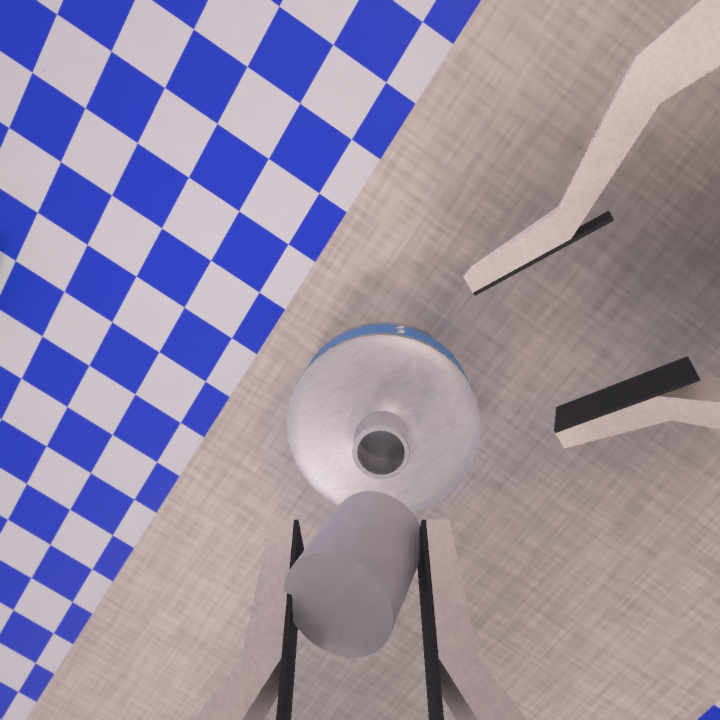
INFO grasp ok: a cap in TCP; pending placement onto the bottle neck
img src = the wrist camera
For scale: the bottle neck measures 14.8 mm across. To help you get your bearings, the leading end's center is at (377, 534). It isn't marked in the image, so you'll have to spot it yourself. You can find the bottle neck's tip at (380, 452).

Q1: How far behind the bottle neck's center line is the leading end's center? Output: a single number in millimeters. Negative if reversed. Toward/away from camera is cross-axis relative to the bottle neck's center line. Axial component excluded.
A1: 7.5
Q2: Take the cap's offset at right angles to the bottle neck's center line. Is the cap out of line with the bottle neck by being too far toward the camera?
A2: No
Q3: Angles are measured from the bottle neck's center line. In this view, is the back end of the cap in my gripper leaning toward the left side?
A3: Yes
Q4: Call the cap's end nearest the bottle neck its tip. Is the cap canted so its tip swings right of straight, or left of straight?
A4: Right
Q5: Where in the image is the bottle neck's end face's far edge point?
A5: (379, 479)
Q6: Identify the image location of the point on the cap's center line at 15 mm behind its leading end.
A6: (352, 577)
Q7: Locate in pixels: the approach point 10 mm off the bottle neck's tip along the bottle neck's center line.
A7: (379, 470)
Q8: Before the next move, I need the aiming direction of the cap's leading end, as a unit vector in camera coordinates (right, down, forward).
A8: [0.34, -0.22, 0.92]
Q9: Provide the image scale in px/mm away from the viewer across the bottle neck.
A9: 3.6
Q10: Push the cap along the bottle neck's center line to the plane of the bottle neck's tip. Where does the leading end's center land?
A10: (380, 479)
